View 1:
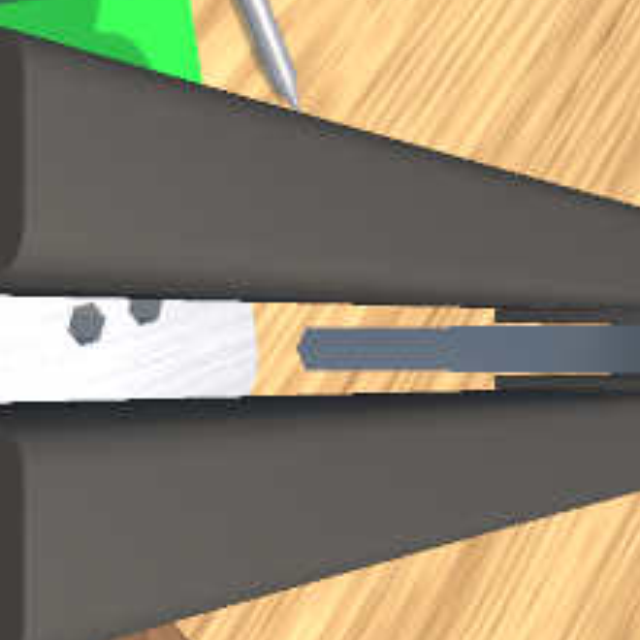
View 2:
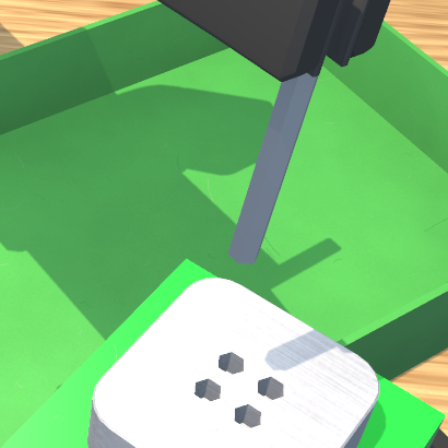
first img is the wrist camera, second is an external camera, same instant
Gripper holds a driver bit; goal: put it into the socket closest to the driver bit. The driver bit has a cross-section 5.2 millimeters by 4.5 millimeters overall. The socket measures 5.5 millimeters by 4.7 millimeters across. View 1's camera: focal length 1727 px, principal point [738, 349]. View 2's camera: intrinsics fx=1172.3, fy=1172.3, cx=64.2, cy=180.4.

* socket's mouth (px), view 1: [86, 324]
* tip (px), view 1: [312, 349]
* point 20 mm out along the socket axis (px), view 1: [204, 342]
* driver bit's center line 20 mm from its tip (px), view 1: [455, 349]
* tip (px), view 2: [242, 255]
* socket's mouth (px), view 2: [207, 390]
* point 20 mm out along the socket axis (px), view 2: [223, 324]
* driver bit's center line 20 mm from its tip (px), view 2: [272, 162]
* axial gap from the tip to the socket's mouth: 37.0 mm
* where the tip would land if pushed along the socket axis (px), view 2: [211, 386]
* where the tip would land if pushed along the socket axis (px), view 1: [84, 314]
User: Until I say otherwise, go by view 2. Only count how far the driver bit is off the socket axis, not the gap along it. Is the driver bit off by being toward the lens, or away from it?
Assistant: Away from the lens, 1.1 mm.
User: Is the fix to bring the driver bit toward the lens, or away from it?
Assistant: Toward the lens, 1.1 mm.
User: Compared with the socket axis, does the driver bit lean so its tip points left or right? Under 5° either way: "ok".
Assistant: ok
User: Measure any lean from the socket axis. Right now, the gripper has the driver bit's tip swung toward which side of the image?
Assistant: Left
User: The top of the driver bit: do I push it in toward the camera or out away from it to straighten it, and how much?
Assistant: In toward the camera, 5.5 degrees
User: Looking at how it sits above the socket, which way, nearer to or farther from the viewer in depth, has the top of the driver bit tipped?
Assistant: Away from the viewer
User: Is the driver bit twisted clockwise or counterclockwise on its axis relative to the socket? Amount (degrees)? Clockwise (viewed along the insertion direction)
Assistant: 16.8° clockwise
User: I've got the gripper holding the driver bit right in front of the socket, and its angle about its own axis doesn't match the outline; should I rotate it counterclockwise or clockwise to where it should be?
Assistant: Rotate it 16.8° counterclockwise.
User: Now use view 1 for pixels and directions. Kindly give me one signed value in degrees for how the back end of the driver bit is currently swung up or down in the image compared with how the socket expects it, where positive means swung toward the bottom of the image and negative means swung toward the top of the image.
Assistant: -6.1°
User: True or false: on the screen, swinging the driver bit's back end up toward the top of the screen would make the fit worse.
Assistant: True
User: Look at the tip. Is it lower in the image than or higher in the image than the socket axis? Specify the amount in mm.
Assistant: 1.1 mm higher
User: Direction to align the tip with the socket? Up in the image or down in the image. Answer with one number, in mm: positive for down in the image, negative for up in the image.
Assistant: 1.1
